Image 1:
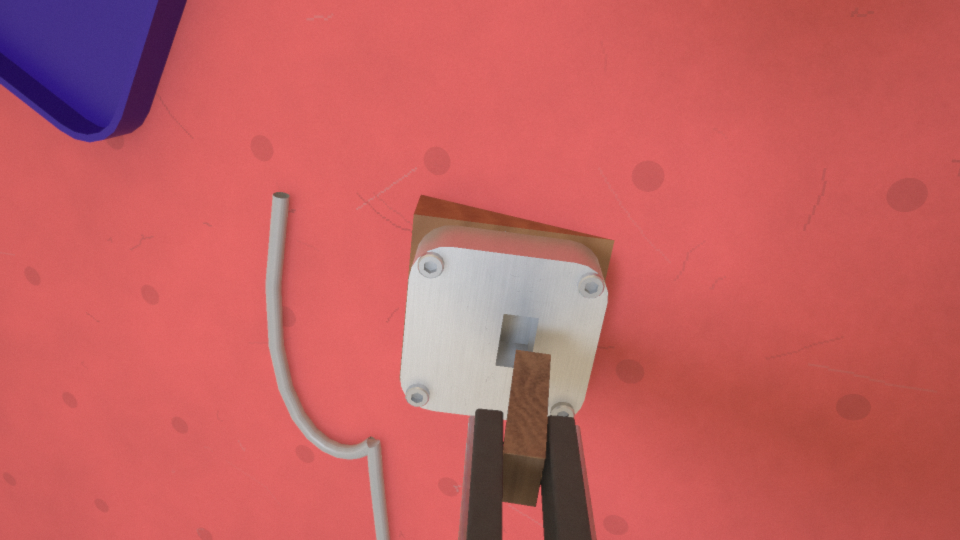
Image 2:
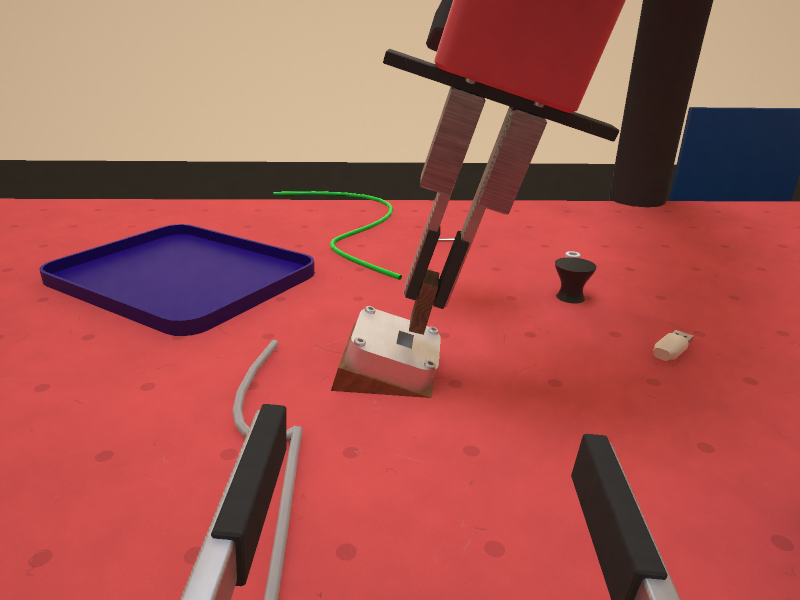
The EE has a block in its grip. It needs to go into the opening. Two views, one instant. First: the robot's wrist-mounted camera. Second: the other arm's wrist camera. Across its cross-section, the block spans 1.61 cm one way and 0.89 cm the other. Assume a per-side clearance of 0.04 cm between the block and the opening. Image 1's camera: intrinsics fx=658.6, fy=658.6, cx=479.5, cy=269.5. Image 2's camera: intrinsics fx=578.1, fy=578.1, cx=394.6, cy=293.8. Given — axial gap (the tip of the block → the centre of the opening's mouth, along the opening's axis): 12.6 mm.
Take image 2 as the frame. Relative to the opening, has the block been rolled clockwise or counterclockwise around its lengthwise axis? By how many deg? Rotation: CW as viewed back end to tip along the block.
Counterclockwise, 2°

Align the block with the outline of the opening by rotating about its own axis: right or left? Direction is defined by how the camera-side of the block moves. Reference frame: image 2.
Left

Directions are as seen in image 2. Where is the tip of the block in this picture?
[417, 325]

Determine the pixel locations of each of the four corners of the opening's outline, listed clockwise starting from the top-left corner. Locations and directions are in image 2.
[399, 330], [413, 335], [411, 348], [396, 343]

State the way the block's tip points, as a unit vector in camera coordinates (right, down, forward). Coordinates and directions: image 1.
[0.13, -0.54, 0.83]

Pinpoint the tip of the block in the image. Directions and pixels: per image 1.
[529, 375]

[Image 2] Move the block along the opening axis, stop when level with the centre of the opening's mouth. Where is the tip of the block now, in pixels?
[410, 342]

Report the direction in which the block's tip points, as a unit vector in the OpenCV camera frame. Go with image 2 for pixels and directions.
[-0.21, 0.81, 0.55]

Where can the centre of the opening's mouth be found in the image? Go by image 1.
[516, 342]

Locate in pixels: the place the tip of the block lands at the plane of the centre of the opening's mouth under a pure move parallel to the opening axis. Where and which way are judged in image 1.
[528, 349]

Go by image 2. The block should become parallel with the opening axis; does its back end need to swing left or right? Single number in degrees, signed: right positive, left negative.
3

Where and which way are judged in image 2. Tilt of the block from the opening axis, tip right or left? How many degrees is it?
Right, 3°

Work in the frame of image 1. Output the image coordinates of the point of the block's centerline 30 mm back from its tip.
[521, 466]

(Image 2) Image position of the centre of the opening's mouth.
[405, 339]

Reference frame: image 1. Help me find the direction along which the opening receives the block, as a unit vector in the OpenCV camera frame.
[0.04, -0.43, 0.90]

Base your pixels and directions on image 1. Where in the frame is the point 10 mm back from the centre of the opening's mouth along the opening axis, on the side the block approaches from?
[517, 362]

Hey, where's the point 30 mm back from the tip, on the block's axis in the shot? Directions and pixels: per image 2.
[429, 283]

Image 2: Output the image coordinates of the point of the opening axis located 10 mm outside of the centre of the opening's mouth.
[410, 325]

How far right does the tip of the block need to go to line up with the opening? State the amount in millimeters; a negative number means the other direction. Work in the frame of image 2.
-3.6

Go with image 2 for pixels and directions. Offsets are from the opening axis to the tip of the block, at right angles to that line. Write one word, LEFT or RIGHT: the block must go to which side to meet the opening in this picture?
LEFT

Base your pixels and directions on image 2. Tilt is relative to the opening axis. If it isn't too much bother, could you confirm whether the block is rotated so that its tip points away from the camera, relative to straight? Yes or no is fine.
Yes

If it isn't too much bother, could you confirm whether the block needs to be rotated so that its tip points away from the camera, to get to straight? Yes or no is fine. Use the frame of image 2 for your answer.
No

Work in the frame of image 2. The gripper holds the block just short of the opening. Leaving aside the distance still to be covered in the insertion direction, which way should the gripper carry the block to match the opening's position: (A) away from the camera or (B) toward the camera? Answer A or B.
A

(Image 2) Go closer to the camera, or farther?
Farther.

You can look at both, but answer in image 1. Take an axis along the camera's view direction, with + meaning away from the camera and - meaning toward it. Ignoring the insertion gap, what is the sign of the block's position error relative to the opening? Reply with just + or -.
+
